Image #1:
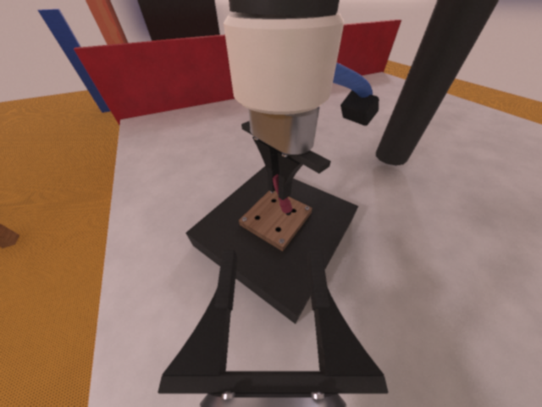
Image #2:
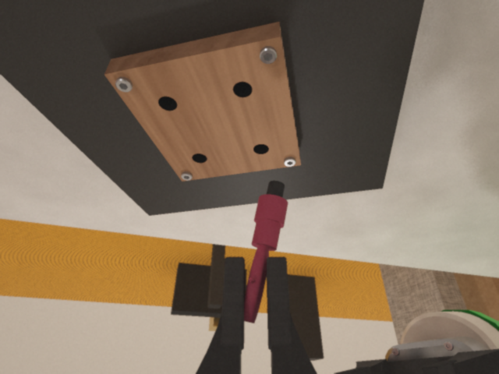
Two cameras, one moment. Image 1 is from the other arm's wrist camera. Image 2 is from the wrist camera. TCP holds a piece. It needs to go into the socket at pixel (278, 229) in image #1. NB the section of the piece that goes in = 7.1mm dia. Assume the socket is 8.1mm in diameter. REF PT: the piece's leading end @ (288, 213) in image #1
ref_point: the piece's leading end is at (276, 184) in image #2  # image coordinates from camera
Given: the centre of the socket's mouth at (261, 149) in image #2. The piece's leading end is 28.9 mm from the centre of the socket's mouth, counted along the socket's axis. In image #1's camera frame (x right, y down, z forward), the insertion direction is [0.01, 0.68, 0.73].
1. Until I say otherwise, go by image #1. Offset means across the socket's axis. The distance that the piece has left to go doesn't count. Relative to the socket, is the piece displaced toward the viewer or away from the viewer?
Away from the viewer

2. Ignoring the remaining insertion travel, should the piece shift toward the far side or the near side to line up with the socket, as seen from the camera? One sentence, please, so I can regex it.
It should shift toward the near side.

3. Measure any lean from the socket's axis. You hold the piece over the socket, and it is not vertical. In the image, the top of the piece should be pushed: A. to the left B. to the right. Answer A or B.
B

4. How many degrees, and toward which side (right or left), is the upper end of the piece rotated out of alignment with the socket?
16° to the left

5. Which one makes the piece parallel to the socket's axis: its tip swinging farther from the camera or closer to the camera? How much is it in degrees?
1° farther

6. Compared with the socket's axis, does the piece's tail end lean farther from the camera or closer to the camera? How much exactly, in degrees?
1° farther
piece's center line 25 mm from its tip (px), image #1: (283, 198)
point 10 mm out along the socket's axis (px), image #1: (278, 224)
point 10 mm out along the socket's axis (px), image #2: (261, 164)
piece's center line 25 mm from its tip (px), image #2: (265, 240)
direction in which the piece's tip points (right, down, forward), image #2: [0.21, -0.89, 0.40]
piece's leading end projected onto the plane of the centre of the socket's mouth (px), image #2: (274, 135)
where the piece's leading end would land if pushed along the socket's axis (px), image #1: (287, 227)

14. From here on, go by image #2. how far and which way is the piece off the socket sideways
6.8 mm right

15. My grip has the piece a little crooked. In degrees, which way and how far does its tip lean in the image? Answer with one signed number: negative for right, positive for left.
-13°

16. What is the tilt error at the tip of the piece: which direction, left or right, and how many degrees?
Right, 13°
